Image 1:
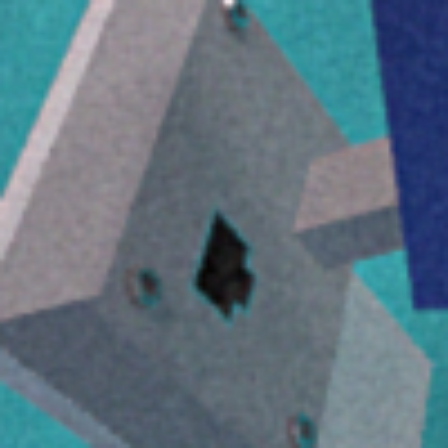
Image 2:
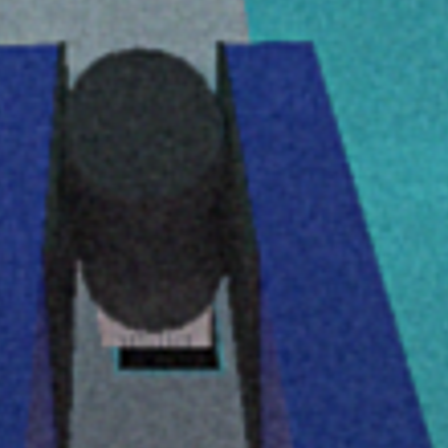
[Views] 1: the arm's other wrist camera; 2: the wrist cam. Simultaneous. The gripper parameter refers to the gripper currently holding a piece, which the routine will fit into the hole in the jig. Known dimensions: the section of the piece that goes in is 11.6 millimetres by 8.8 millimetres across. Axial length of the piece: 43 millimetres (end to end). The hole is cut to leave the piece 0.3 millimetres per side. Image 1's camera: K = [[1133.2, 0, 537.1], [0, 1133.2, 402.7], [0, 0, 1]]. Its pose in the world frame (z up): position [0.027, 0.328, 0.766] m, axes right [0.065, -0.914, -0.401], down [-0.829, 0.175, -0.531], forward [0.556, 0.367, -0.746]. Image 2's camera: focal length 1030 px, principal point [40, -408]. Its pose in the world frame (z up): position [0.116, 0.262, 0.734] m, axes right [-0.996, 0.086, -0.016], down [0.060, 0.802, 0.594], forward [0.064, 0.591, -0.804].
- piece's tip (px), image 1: [316, 215]
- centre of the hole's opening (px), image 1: [222, 265]
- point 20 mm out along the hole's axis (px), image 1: [364, 227]
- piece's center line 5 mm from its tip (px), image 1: [353, 204]
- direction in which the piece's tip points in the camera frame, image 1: [-0.91, 0.18, 0.36]
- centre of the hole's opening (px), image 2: [167, 335]
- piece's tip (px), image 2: [154, 311]
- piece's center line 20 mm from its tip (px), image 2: [149, 233]
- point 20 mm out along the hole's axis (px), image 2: [164, 267]
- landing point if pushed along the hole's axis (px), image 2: [157, 360]
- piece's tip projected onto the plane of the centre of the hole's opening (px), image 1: [212, 244]
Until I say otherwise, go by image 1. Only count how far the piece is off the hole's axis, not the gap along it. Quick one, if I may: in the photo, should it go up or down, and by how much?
Down, 2.8 mm
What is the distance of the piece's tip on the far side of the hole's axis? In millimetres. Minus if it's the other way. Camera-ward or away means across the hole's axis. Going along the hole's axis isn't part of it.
-0.6
